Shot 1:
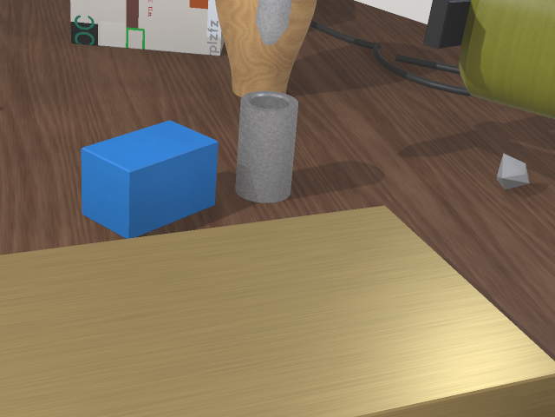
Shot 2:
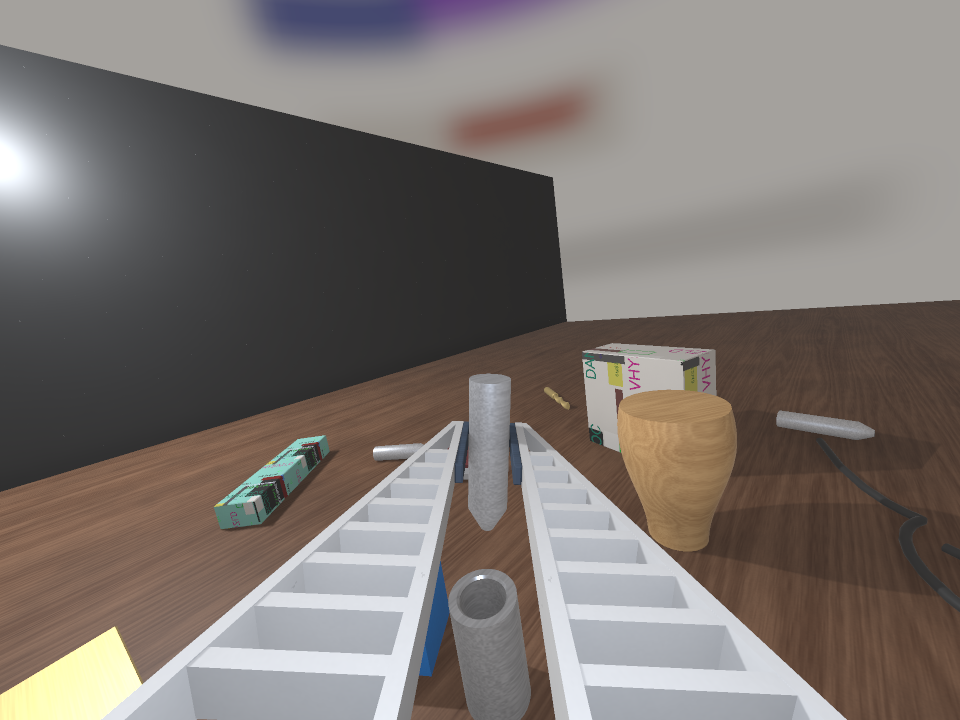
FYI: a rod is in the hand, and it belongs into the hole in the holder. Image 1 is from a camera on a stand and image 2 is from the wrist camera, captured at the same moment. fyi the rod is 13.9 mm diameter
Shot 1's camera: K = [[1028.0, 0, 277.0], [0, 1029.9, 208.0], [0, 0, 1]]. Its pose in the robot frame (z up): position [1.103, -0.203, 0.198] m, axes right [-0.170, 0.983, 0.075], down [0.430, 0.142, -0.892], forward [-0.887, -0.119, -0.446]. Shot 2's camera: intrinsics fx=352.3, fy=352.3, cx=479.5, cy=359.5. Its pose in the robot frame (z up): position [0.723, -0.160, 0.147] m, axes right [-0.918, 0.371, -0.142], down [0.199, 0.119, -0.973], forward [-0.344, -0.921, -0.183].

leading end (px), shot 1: x=268, y=43
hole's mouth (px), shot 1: x=269, y=101
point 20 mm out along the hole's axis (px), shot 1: x=273, y=56
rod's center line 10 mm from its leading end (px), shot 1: x=272, y=20
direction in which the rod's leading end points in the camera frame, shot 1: [-0.16, 0.93, 0.32]
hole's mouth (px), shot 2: x=482, y=595
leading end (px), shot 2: x=487, y=526
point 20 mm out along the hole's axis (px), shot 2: x=474, y=546
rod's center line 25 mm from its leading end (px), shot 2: x=488, y=462
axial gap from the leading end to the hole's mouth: 22.8 mm
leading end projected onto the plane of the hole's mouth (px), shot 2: x=495, y=580
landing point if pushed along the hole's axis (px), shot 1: x=264, y=94

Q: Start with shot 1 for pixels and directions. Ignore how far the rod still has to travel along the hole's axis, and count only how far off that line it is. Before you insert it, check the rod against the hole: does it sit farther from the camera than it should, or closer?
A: Farther

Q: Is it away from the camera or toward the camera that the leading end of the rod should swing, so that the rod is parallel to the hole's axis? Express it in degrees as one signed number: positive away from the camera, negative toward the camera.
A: 7.4

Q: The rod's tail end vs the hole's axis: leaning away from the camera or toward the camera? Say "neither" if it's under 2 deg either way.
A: away

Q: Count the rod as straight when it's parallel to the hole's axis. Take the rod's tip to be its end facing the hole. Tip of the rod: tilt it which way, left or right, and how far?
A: 5.1° to the right

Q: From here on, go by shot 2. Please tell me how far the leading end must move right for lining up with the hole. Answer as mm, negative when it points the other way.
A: -5.6

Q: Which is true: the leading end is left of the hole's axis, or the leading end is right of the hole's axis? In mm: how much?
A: 5.6 mm right

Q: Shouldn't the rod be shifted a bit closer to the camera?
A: Yes
